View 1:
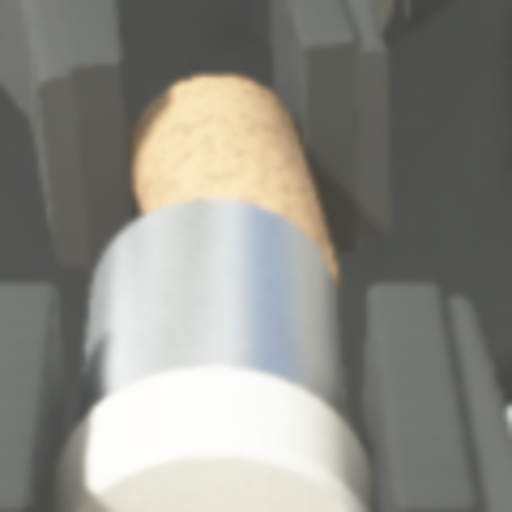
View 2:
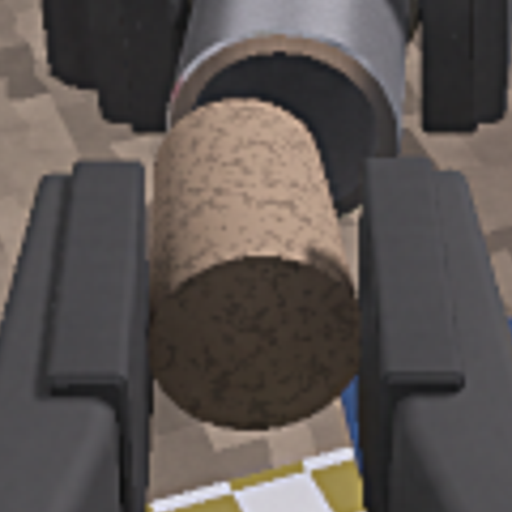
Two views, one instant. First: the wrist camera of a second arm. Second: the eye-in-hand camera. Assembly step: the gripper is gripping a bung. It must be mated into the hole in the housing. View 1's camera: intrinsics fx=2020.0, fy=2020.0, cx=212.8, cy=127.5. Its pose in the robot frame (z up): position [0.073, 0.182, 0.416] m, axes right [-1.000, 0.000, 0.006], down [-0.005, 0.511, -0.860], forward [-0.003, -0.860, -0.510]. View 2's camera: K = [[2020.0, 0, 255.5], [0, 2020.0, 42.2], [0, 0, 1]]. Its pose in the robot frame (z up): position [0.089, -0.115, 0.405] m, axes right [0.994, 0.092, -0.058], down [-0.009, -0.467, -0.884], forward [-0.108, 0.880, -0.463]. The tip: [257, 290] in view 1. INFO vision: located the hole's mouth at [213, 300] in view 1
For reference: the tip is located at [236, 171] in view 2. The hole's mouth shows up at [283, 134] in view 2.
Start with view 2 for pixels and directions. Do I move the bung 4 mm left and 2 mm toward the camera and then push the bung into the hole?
No. That move goes the wrong way. Tilt the bung's back end 8.9° left and 2.1° away from the camera, pivoting on its tip. Shift the bung 4 mm right and 2 mm toward the camera. Then slide it straight in.
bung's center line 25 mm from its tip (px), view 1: [212, 151]
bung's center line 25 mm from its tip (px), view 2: [256, 345]
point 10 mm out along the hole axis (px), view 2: [274, 196]
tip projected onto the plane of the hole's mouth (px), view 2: [241, 148]
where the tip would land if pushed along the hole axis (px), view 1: [258, 315]

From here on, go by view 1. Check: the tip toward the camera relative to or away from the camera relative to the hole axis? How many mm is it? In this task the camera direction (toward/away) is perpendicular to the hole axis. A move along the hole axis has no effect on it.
away, 2 mm

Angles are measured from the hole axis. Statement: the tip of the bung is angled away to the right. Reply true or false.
true
